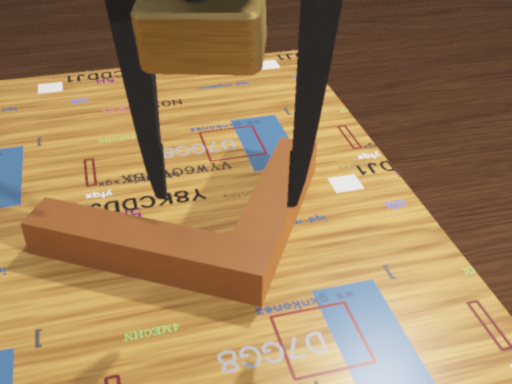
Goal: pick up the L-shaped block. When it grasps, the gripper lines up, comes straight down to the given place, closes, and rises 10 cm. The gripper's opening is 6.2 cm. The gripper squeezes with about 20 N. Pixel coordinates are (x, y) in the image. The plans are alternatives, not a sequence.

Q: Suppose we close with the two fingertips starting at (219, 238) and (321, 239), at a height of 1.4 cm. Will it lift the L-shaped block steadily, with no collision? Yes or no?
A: Yes

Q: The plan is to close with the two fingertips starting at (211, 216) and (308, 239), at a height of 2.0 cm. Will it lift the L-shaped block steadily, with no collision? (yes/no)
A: yes

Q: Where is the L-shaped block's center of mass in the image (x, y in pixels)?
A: (207, 226)

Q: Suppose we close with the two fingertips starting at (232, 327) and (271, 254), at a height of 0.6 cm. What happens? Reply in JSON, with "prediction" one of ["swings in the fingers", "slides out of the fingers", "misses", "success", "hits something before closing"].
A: {"prediction": "hits something before closing"}

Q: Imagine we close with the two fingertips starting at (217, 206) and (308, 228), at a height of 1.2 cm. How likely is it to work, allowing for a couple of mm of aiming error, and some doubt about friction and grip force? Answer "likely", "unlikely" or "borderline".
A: likely

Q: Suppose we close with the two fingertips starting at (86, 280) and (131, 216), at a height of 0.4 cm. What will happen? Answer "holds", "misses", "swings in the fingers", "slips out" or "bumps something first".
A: holds
